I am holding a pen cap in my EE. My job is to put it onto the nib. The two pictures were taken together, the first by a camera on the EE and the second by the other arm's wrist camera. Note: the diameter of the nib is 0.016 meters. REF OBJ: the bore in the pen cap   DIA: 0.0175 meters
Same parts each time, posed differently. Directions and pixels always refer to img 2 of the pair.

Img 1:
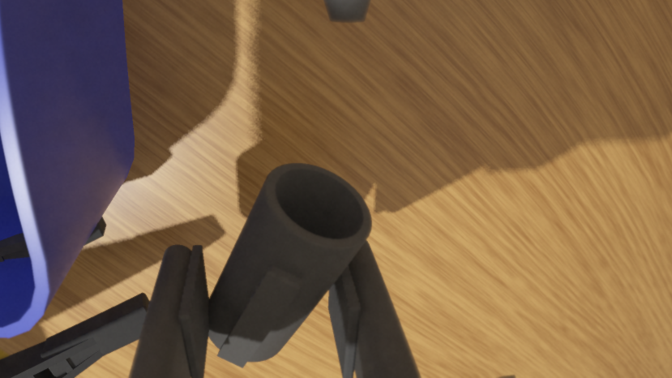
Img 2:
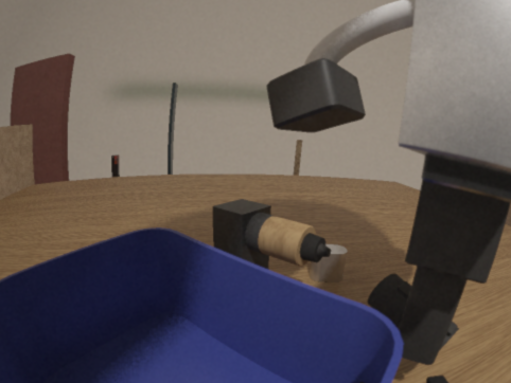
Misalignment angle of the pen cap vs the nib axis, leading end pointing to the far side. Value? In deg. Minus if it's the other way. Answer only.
13
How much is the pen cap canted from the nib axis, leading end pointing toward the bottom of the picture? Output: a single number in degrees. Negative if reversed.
-24
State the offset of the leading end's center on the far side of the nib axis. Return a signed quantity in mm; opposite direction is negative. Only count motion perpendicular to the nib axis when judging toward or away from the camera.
2.3
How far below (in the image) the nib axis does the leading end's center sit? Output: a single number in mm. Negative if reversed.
10.3

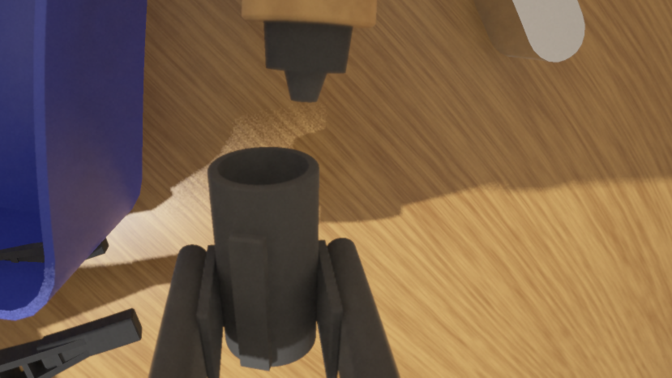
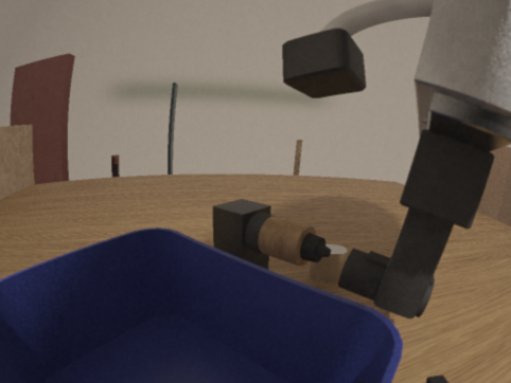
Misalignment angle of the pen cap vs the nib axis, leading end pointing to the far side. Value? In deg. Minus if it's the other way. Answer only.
-7
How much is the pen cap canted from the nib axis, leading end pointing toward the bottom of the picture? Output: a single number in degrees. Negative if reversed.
-5
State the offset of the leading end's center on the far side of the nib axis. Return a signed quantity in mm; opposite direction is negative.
-5.4
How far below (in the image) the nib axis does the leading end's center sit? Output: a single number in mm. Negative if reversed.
4.8

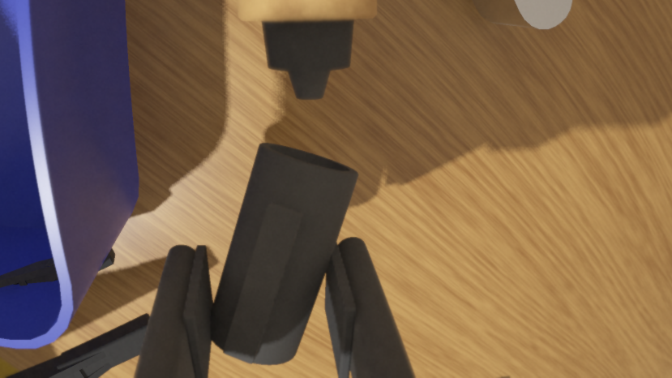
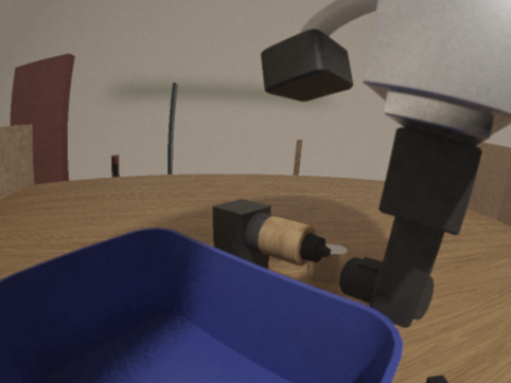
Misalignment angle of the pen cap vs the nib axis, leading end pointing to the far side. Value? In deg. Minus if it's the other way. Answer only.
21
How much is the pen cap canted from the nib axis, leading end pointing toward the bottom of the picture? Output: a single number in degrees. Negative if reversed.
0
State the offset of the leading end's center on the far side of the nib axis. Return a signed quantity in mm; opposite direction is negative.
5.3
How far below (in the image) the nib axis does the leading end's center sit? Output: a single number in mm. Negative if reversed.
8.5

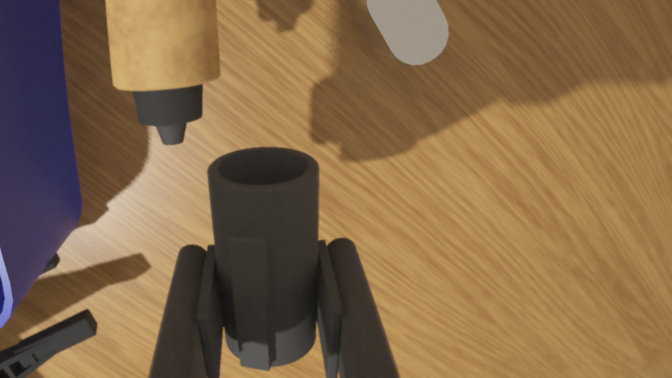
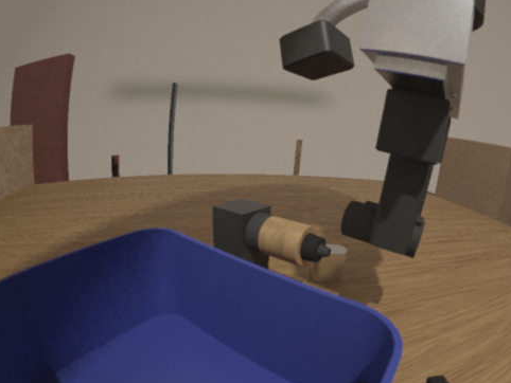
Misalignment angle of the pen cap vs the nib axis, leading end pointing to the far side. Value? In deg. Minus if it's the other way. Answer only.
-1
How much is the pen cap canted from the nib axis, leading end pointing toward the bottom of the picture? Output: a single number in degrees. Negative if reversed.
-4
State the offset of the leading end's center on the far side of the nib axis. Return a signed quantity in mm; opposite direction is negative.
13.1
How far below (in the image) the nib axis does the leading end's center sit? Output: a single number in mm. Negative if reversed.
-22.3

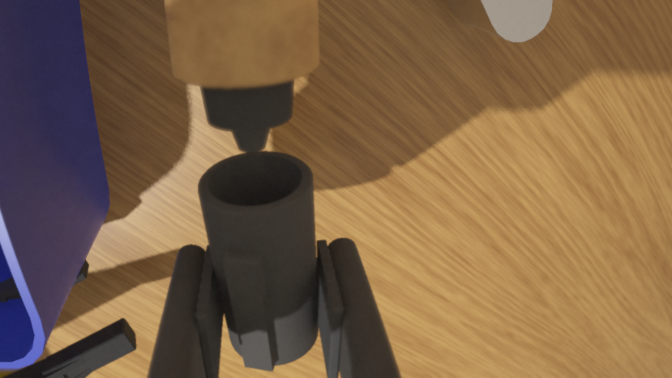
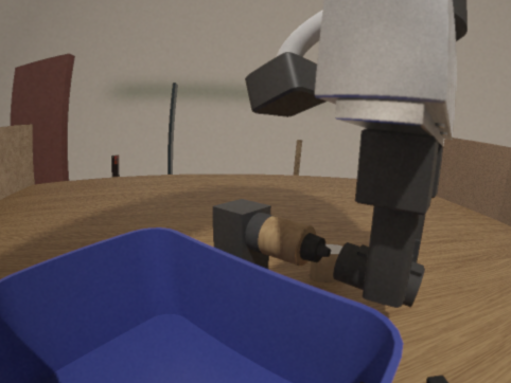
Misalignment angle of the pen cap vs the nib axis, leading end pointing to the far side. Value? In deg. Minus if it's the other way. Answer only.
-4
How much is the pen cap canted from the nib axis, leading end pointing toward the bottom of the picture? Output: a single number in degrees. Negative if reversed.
-3
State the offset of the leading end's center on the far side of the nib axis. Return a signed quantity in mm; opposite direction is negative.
1.1
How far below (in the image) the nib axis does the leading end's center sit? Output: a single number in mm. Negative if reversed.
2.2
